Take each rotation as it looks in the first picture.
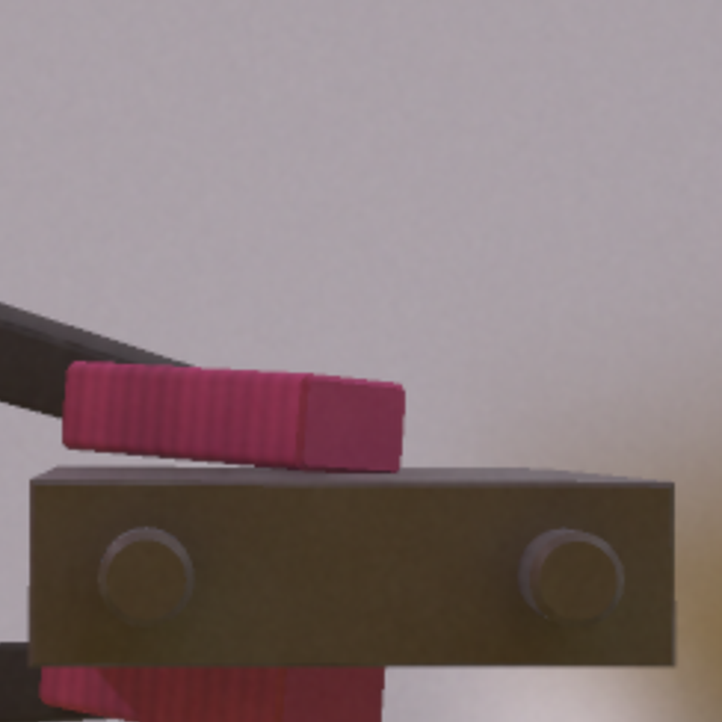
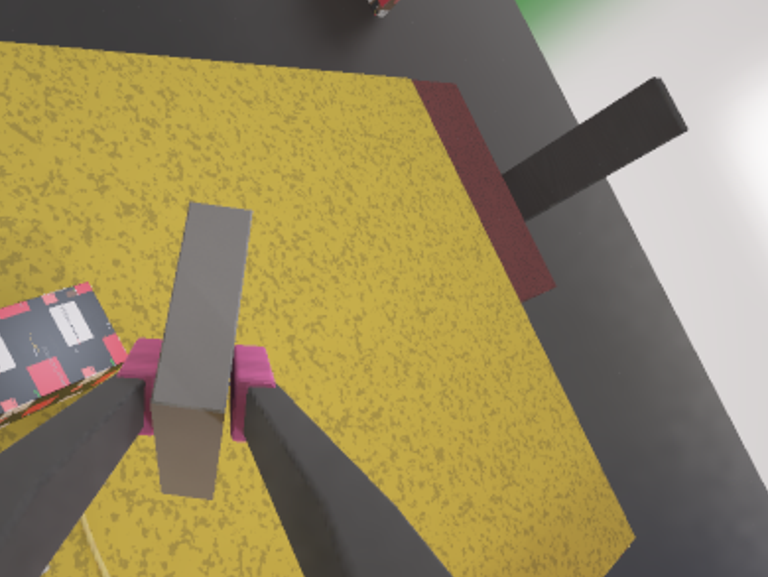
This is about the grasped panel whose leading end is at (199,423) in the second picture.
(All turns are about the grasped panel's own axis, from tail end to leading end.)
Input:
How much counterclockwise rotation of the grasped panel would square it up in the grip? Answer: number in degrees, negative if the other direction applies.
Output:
-4

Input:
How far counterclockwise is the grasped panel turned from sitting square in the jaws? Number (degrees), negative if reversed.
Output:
4
